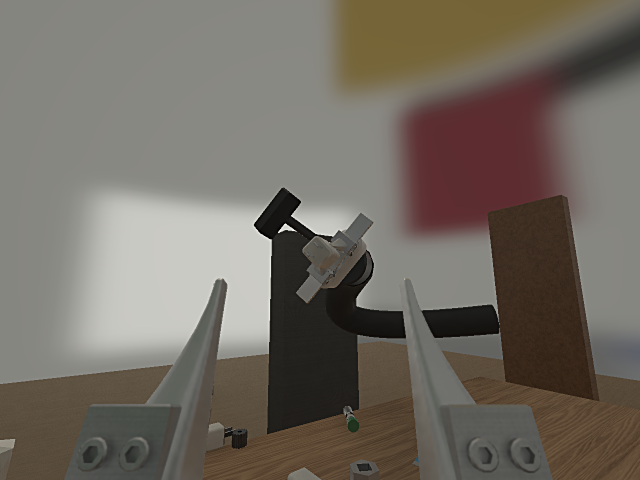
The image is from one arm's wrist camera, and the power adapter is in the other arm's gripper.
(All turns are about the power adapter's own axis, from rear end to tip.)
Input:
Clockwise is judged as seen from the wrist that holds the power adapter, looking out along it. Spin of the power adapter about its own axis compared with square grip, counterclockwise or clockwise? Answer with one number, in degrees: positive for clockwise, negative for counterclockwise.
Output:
-7
